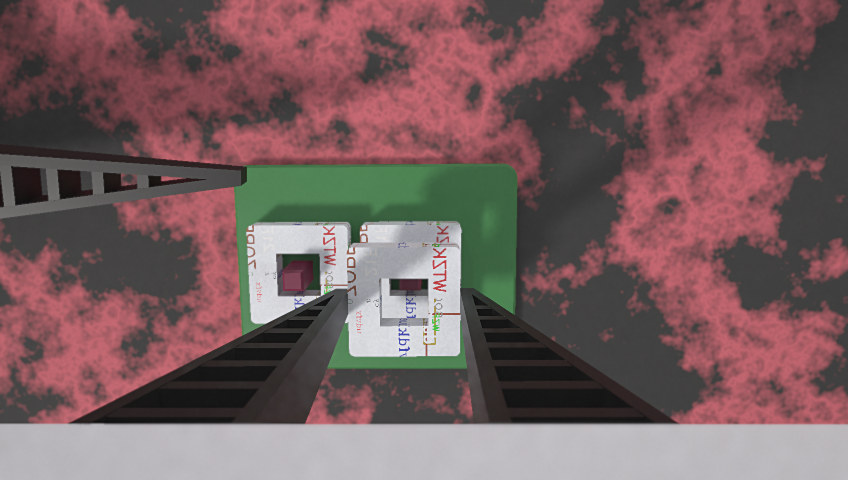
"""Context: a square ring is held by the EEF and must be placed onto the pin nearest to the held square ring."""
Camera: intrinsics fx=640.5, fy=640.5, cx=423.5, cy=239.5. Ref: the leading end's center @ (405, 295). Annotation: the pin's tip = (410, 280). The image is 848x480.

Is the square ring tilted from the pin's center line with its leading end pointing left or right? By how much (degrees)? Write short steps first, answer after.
Leading end at (405, 295)
10 mm back along its center line: (403, 304)
If it were straight, that would be at (403, 304)
The difference has a component of 0.1 px right
At about 3.51 px/mm, that's 0.1 / 3.51 = 0.0 mm
Its rear end leans asin(0.0 / 10) = 0° that way
Final answer: 0°

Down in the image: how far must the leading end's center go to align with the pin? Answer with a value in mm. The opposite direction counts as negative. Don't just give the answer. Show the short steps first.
Leading end at (405, 295), pin at (410, 280)
Gap along the axis ≈ 5.8 mm
Pushed straight on, it lands at (405, 290)
Its miss has a component of 10.0 px down in the image
Scale that way ≈ 3.16 px/mm
Offset = 10.0 / 3.16 = 3.2 mm
Final answer: -3.2

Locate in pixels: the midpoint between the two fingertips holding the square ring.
(404, 298)

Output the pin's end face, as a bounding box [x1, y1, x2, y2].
[401, 272, 418, 288]

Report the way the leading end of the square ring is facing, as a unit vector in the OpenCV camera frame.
[0.01, -0.16, 0.99]

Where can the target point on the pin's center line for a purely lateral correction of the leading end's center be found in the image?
(409, 285)
